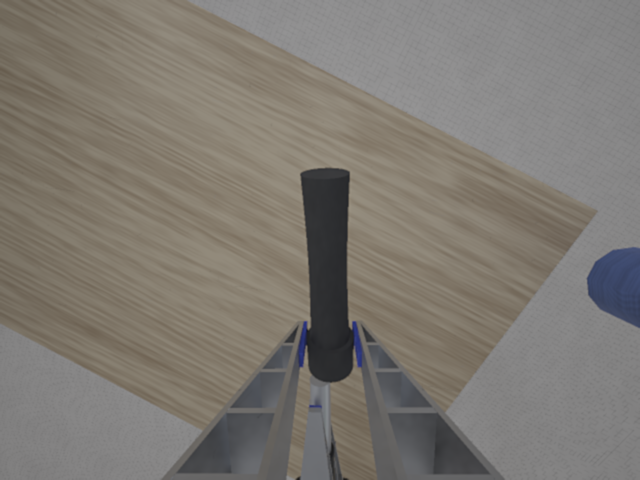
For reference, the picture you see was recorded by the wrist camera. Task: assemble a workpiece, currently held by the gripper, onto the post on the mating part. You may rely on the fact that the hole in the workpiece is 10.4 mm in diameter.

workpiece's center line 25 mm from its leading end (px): [329, 317]
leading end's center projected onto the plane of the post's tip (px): [331, 388]
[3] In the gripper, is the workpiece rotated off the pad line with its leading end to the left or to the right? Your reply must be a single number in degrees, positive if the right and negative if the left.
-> 0.8
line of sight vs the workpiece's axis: 42.9°
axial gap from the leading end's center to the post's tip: 13 mm
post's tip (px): [320, 379]
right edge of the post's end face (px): [330, 379]
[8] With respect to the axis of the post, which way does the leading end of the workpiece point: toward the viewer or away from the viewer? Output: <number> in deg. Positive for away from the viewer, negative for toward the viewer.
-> 8.7
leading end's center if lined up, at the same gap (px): [319, 355]
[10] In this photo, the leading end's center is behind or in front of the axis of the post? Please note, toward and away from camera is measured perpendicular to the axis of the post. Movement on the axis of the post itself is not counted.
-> in front
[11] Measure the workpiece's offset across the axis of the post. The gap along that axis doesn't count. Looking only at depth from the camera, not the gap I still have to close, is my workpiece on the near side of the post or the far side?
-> It's on the near side.
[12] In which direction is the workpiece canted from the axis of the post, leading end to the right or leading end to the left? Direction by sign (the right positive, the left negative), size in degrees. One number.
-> 1.1
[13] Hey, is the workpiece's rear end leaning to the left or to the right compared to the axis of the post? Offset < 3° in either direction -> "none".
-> none
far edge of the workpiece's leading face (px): [330, 347]
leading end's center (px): [330, 364]
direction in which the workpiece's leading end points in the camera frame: [0.03, 0.91, 0.42]
